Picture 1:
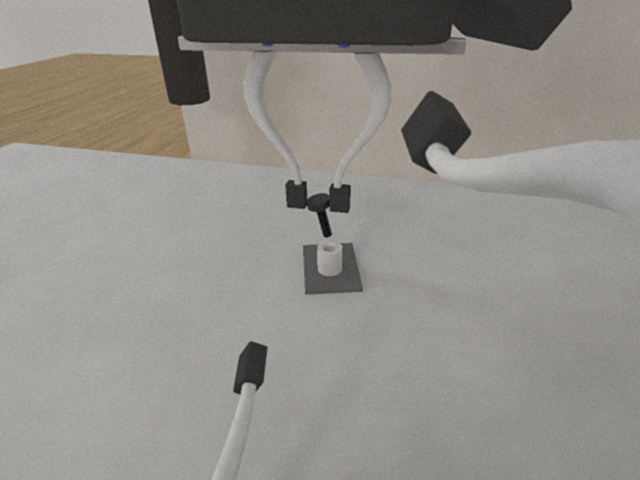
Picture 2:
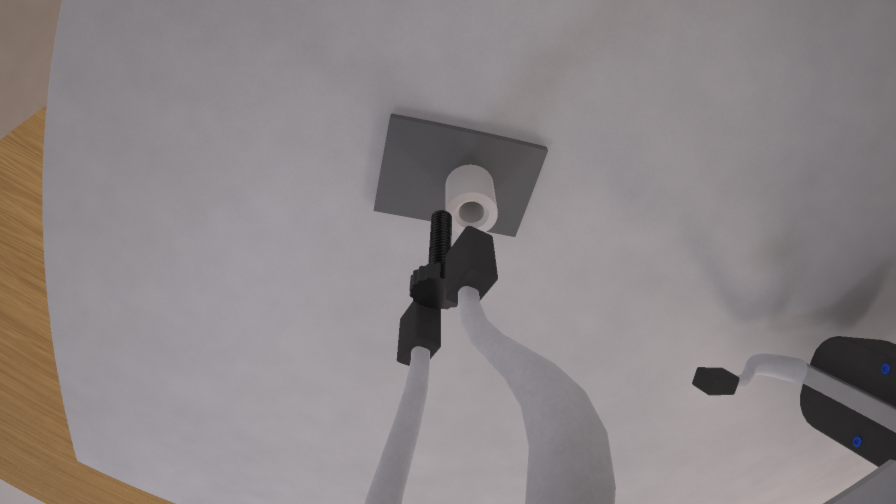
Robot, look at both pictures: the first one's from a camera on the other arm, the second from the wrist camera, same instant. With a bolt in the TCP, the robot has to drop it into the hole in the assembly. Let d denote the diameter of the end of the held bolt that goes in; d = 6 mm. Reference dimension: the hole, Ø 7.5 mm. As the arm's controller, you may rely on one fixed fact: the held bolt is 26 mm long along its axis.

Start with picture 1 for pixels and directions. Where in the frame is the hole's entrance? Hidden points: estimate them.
[329, 247]
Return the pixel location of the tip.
[327, 235]
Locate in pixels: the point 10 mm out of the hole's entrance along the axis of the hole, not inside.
[329, 233]
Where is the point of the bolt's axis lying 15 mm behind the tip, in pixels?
[322, 215]
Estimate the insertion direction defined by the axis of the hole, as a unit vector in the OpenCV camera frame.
[0.02, 0.84, 0.54]
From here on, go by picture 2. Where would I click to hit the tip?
[441, 216]
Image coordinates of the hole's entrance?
[471, 214]
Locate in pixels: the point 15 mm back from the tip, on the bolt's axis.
[439, 259]
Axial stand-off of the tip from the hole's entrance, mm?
3.1 mm
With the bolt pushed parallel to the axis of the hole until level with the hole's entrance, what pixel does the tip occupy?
[441, 210]
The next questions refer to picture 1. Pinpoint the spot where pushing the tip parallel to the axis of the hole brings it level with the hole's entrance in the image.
[327, 239]
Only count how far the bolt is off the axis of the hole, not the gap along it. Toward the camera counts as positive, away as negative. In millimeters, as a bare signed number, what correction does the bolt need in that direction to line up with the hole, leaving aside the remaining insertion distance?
8.6
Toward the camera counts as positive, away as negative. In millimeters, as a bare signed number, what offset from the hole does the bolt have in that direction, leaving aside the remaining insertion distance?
-8.6
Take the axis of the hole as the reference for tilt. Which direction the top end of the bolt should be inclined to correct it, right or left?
It should be inclined to the right.
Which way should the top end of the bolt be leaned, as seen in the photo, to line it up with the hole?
Right
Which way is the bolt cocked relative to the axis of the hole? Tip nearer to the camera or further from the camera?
further
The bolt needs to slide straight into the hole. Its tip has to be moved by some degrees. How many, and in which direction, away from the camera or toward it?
2 degrees, toward the camera.
